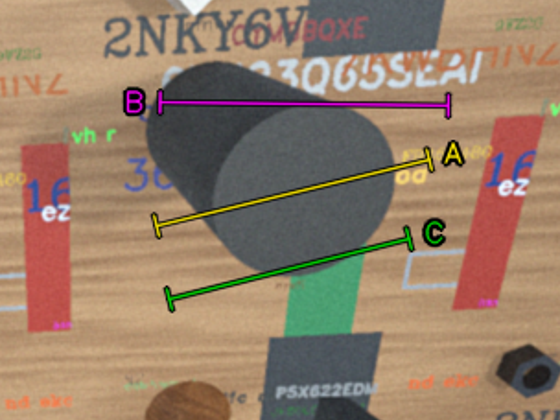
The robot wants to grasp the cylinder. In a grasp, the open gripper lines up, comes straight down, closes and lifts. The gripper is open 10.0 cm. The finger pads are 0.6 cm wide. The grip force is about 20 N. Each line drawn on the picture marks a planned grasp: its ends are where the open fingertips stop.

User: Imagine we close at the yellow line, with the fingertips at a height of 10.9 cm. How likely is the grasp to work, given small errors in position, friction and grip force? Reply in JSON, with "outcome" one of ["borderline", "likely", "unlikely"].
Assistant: {"outcome": "likely"}
